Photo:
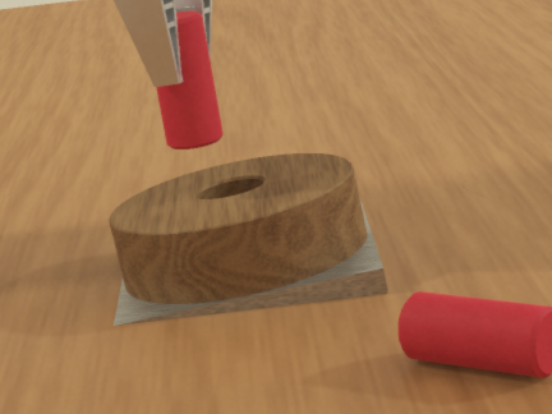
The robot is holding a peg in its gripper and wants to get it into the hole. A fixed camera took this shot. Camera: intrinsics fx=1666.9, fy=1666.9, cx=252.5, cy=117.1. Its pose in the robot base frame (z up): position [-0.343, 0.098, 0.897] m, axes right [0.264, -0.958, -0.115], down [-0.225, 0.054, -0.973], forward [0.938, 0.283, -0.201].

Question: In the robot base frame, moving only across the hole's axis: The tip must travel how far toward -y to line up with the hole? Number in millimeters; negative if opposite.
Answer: +2.9

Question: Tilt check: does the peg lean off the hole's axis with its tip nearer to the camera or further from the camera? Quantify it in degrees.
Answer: 1° further

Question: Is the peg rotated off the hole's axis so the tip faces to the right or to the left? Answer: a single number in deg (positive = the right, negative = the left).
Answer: -3

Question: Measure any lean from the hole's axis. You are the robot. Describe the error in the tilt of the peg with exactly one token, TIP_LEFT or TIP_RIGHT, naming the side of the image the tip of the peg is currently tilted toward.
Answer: TIP_LEFT

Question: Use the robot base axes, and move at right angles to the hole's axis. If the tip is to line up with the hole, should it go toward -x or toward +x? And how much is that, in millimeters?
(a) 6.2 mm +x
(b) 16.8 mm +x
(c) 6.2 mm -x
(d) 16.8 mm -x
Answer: b

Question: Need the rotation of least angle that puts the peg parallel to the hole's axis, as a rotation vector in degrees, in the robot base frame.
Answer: [-3, 0, 0]

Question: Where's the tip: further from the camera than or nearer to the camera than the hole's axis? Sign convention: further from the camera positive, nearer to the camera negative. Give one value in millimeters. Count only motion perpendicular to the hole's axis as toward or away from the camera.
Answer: -14.8

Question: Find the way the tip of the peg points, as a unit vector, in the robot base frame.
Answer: [0.03, -0.05, -1.00]
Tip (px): (195, 142)
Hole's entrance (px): (229, 187)
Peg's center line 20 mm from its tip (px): (185, 88)
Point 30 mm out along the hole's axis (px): (212, 109)
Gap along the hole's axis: 22.5 mm
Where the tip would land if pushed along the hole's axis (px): (209, 201)
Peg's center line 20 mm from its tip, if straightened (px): (183, 89)
